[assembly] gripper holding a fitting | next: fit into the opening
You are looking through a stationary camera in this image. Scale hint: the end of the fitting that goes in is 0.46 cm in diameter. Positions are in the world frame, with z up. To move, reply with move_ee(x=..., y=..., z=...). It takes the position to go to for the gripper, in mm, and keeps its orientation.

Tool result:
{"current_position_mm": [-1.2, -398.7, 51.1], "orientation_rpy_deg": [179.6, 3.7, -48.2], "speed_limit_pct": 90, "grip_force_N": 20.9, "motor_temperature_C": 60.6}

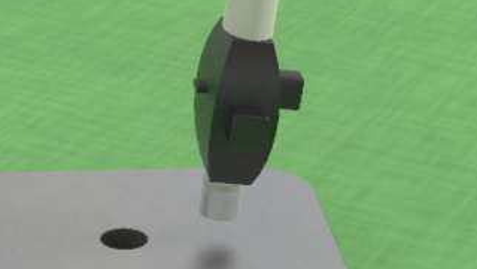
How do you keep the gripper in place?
move_ee(x=-1.2, y=-398.7, z=51.1)

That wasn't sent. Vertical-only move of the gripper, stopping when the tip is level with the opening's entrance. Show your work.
Now at [-1.2, -398.7, 51.1]
Move by [0.0, 0.0, -2.8]
x: -1.2 + 0.0 = -1.2
y: -398.7 + 0.0 = -398.7
z: 51.1 - 2.8 = 48.3
Answer: move_ee(x=-1.2, y=-398.7, z=48.3)
